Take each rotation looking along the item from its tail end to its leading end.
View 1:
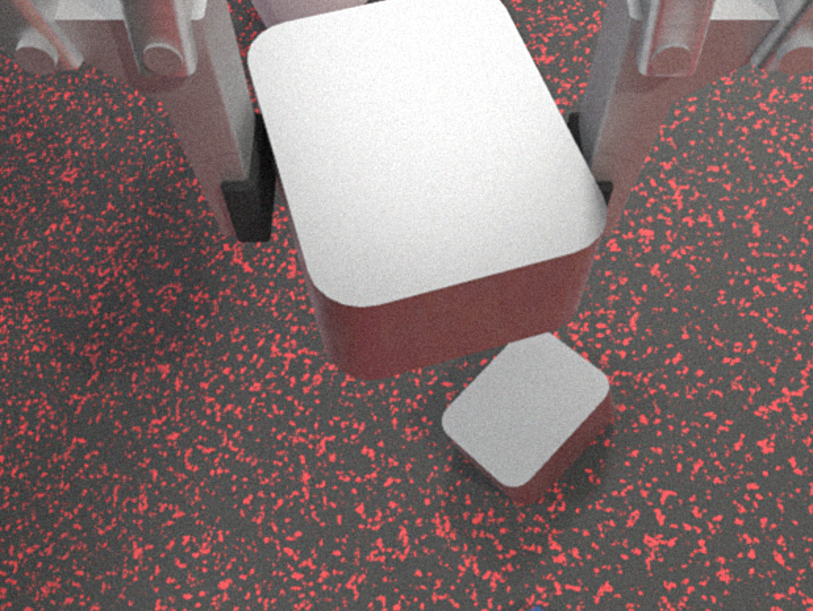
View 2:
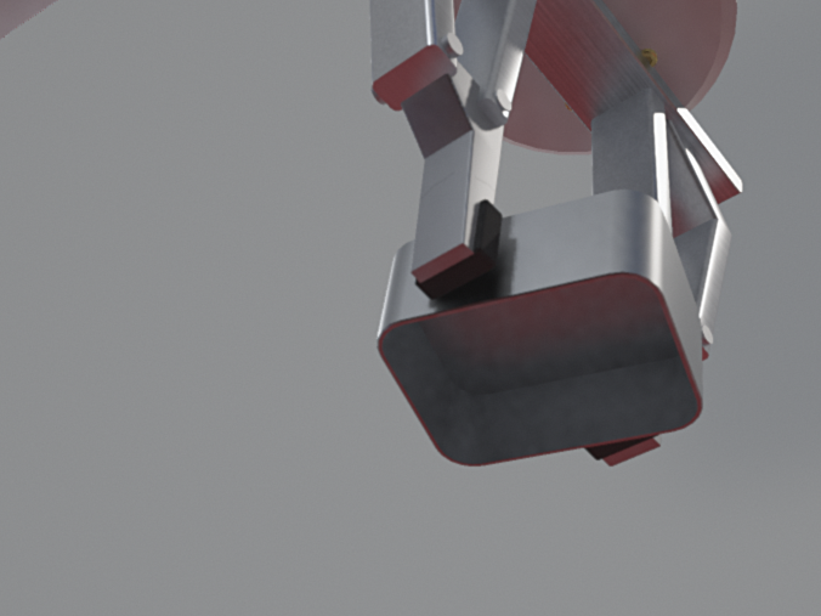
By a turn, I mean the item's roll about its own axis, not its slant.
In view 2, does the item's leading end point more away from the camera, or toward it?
Toward
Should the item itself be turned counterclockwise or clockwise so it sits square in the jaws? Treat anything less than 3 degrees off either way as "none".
Clockwise
